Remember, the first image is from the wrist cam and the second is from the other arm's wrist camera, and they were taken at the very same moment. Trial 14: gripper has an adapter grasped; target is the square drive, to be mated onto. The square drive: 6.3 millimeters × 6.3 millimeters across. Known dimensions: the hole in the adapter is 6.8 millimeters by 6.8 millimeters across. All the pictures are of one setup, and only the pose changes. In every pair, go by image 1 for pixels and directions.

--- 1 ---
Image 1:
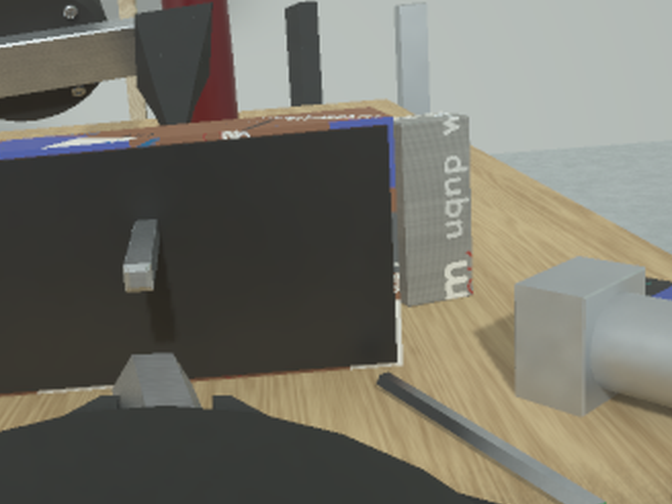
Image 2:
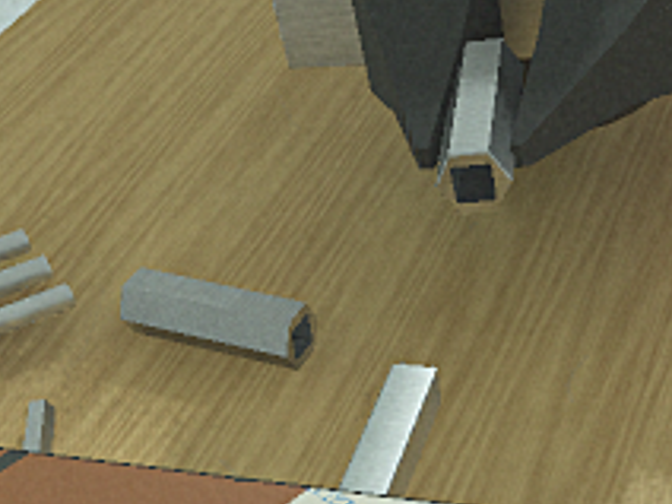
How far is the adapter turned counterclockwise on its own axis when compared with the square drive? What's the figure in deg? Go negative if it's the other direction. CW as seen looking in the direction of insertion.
-6

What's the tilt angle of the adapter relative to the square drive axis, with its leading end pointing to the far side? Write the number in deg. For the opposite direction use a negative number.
3

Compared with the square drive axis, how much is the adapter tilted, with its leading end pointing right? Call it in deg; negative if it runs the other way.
-9

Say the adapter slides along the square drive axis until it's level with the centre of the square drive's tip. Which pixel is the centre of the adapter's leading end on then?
[161, 286]

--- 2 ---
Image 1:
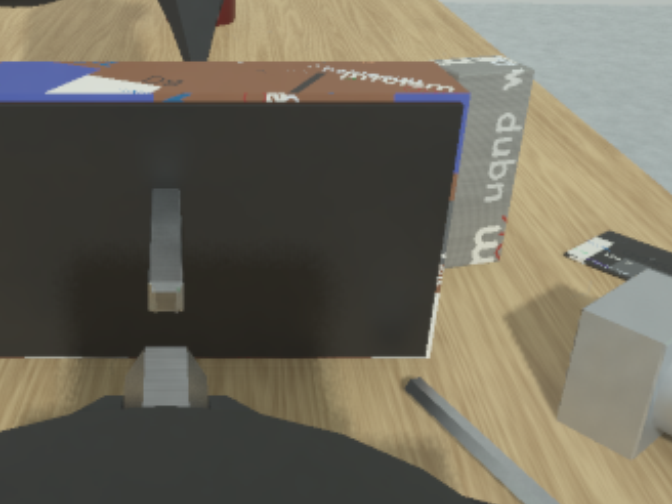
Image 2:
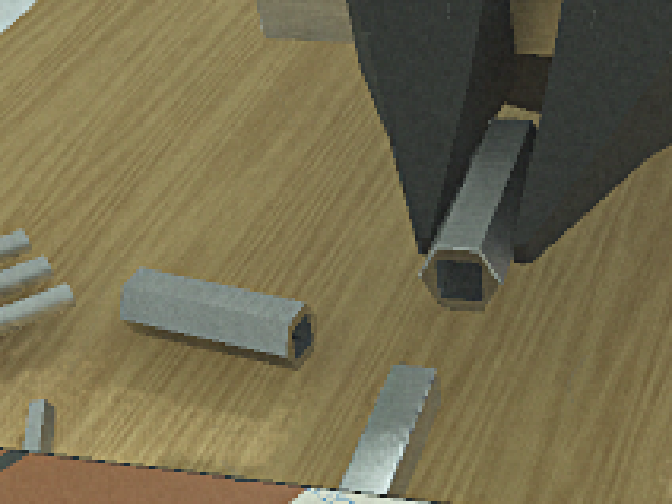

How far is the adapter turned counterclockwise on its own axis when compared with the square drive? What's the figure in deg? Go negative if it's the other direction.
0

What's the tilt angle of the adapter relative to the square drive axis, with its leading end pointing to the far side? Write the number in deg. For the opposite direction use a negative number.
0

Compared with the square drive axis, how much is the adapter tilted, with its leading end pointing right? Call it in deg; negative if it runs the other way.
0

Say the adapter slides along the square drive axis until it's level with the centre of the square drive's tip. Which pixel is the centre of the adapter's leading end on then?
[165, 300]

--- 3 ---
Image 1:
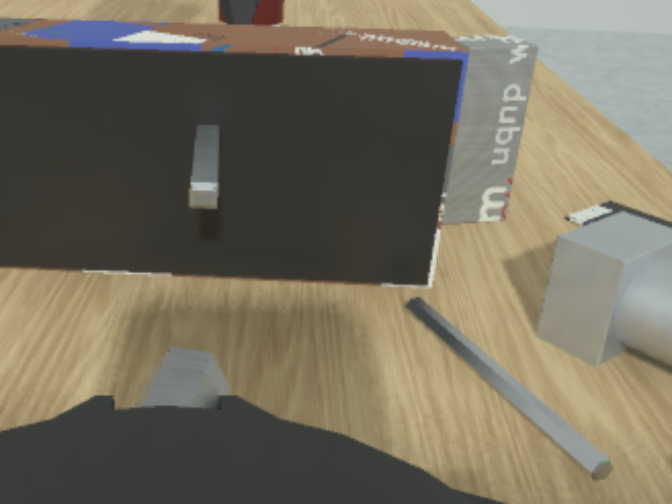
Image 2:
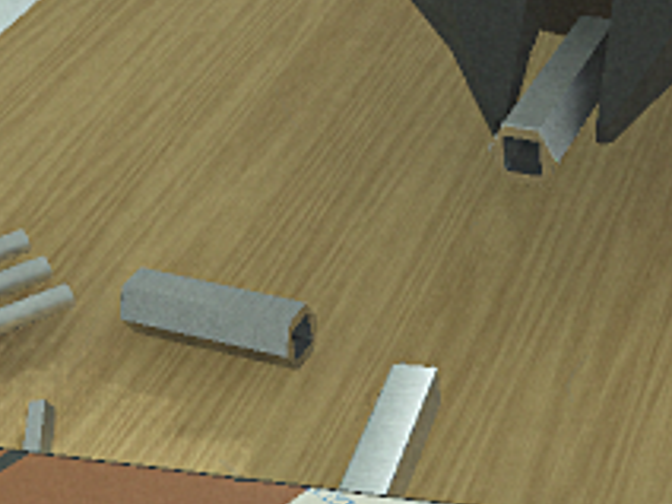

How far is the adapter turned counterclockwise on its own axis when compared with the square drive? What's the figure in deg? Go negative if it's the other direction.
0

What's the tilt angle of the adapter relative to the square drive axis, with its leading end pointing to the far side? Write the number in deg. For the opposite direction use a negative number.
3

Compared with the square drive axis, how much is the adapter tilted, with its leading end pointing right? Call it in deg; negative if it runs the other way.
10

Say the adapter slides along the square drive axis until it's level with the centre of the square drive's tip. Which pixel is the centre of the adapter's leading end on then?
[202, 214]
